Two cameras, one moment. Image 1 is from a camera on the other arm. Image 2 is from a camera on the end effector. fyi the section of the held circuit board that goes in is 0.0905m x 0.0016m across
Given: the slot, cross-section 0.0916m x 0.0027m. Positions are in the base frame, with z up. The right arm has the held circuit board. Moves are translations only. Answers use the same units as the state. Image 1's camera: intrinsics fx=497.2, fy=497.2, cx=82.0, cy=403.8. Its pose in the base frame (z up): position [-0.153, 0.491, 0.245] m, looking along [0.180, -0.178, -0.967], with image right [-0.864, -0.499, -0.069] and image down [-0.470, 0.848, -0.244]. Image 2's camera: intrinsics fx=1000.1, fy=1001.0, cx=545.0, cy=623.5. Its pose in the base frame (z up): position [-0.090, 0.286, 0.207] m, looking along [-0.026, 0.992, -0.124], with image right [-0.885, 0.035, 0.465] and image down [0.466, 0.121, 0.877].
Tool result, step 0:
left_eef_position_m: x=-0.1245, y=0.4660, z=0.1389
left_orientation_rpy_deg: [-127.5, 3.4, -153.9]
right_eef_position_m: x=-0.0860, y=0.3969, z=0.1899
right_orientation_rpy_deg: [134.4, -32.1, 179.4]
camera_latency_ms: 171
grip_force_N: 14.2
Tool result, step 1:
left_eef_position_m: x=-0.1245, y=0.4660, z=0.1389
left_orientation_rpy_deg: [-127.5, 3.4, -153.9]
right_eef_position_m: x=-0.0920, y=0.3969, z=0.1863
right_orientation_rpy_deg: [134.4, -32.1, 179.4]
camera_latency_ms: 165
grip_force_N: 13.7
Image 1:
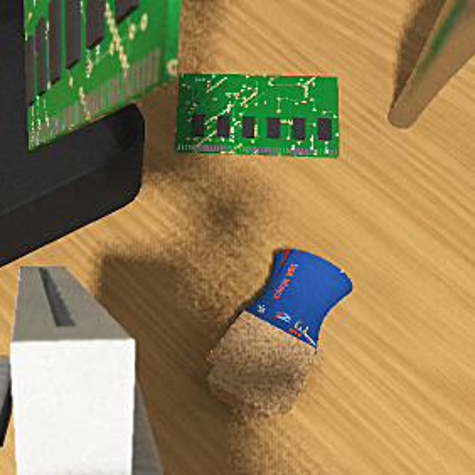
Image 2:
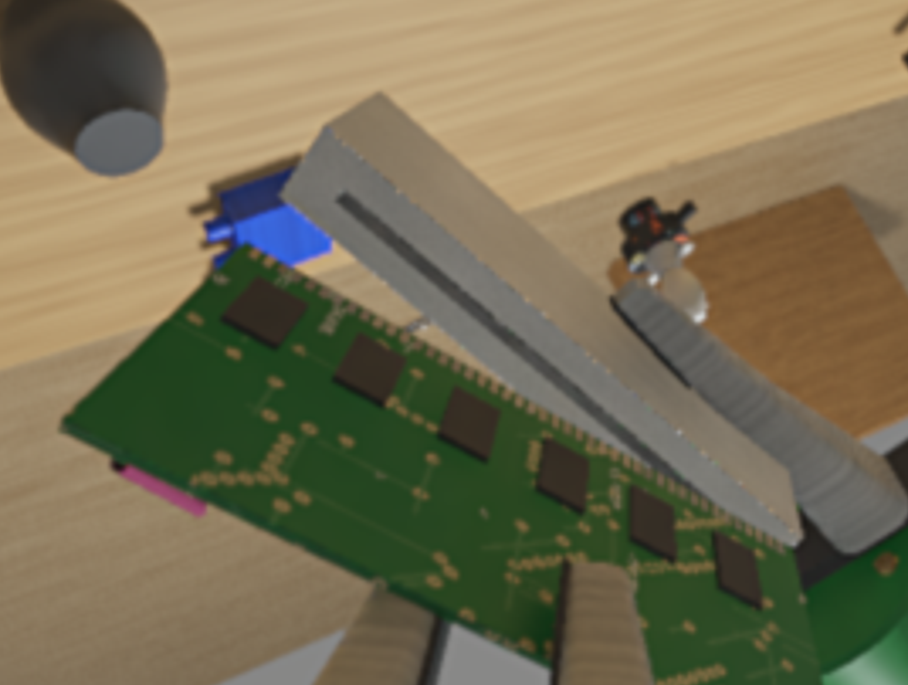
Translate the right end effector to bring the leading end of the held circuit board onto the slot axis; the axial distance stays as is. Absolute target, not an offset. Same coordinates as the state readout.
x=-0.0893, y=0.4018, z=0.1909
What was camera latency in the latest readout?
165 ms
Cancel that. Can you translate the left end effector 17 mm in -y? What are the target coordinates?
x=-0.1245, y=0.4490, z=0.1389
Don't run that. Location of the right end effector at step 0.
x=-0.0860, y=0.3969, z=0.1899
